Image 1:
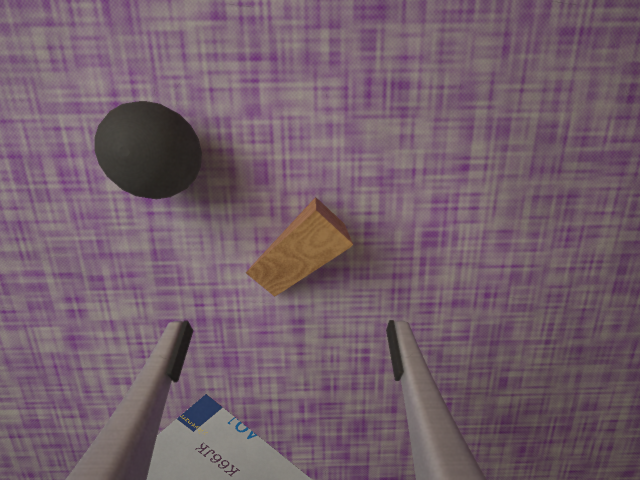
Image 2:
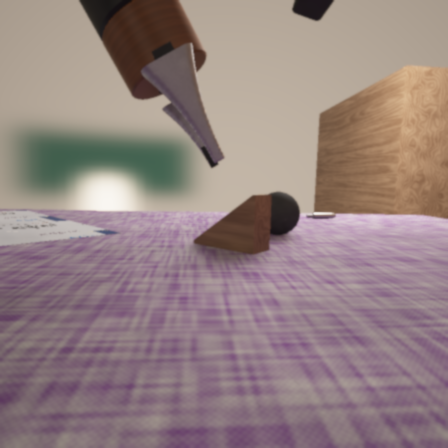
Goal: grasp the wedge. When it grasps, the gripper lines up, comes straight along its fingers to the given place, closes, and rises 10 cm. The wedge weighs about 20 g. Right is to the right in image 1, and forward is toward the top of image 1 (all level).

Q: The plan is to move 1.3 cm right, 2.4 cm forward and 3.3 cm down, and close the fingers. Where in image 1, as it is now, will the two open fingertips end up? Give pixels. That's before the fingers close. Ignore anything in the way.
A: (240, 244) and (402, 244)

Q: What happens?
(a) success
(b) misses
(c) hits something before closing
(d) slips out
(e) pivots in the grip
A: d

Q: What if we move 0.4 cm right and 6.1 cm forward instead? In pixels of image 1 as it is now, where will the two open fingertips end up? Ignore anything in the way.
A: (182, 166) and (407, 168)

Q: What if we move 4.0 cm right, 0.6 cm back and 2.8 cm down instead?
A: (297, 305) and (455, 305)
